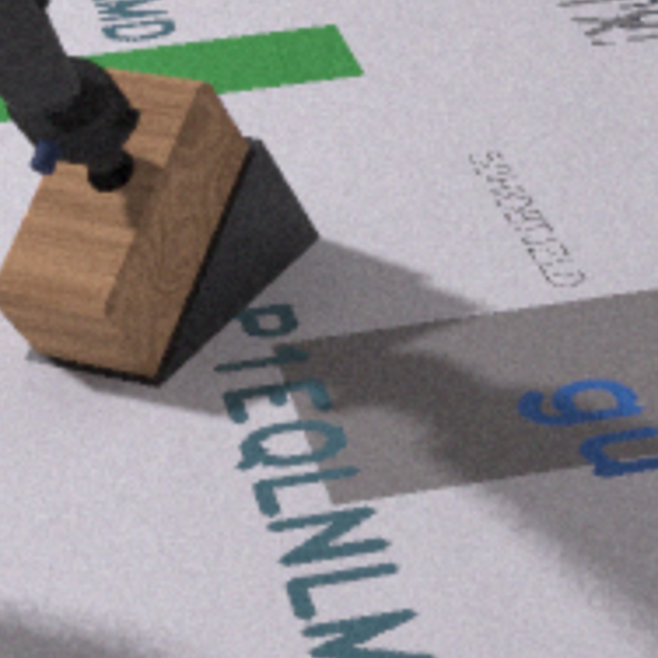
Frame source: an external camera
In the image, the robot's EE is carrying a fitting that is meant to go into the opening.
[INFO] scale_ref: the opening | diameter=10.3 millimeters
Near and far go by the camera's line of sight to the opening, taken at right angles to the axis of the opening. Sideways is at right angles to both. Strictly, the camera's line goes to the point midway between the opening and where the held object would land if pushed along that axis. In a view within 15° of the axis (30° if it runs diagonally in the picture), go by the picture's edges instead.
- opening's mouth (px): (111, 170)
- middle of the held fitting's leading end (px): (105, 156)
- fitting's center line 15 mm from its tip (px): (78, 120)
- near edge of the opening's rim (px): (122, 187)
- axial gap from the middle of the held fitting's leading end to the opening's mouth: 3.2 mm
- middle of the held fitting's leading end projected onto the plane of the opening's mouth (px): (111, 164)
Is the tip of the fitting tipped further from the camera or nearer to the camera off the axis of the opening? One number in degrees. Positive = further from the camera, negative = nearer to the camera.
+5
